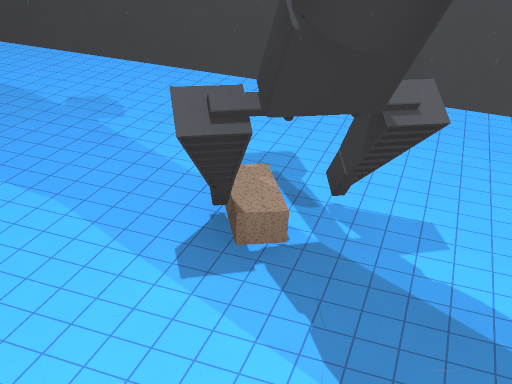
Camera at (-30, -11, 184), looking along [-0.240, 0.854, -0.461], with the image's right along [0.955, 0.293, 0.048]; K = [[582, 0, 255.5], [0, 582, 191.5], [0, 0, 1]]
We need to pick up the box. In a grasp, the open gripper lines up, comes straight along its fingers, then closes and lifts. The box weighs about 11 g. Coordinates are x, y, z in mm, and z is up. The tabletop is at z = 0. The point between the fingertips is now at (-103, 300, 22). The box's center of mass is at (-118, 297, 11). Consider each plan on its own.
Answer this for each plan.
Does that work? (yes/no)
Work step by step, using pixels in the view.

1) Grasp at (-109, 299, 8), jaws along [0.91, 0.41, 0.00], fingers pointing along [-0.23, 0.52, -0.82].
Open fingertips: (215, 207) and (319, 205)
Their height above the table: 8 mm
Way in: clear.
The fingers overlap it by 22 mm from their tips.
Width at the pads: 30 mm
Once gripped, the pads press on it head-on.
Weight: about 11 g
Center of mass: (252, 201)
The pads can hold that.
Answer: yes

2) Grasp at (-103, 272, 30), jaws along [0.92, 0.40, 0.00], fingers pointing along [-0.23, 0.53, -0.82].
Open fingertips: (208, 196) and (323, 195)
Their height above the table: 30 mm
Way in: clear.
Between the pads: nothing. They close 5 mm short of it.
Answer: no

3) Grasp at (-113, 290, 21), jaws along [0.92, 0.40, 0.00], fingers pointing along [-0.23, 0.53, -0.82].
Open fingertips: (203, 194) and (311, 193)
Their height above the table: 21 mm
Way in: clear.
The fingers overlap it by 6 mm from their tips.
Width at the pads: 30 mm
Once gripped, the pads press on it about 5° from head-on.
Weight: about 11 g
Center of mass: (252, 201)
The pads can hold that.
Answer: yes

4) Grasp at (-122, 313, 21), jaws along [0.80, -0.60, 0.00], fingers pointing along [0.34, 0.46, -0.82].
Open fingertips: (226, 157) and (287, 196)
Their height above the table: 21 mm
Way in: a finger hits the box at (281, 205).
Answer: no

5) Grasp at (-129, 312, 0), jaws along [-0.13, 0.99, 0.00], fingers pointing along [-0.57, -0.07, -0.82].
Open fingertips: (234, 227) and (252, 180)
Their height above the table: 0 mm
Way in: a finger hits the box at (274, 208).
Answer: no
